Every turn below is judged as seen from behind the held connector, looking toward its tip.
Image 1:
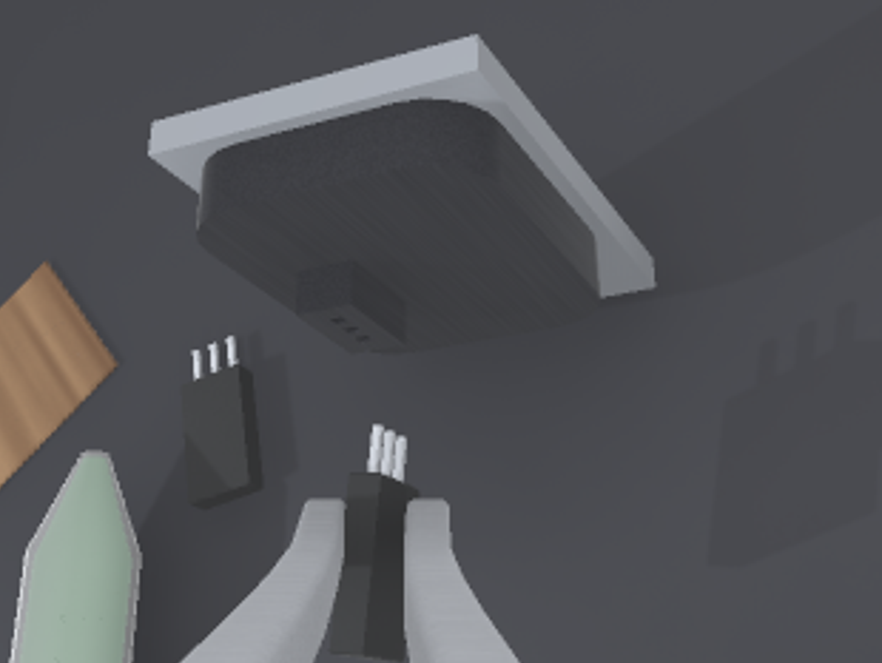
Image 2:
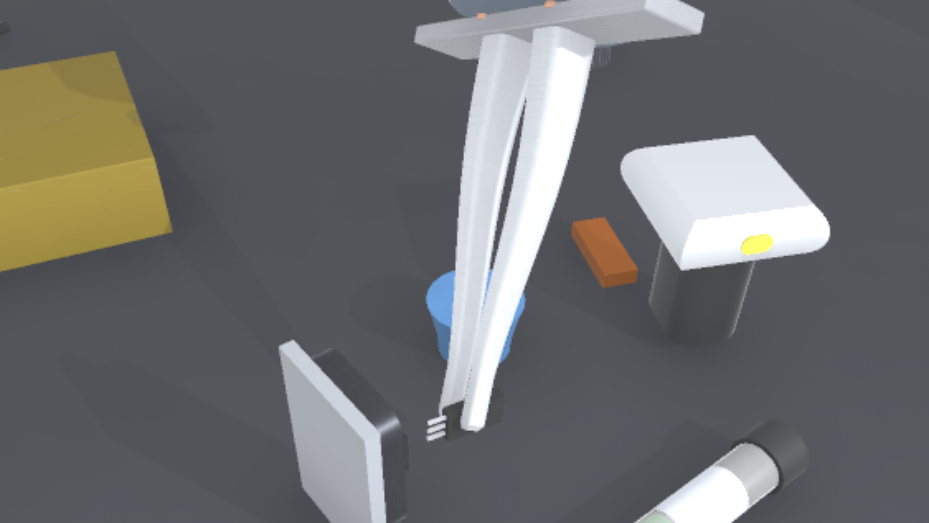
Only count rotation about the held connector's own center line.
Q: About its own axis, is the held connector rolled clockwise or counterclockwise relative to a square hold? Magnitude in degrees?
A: 24° counterclockwise
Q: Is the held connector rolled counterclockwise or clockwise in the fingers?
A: Counterclockwise
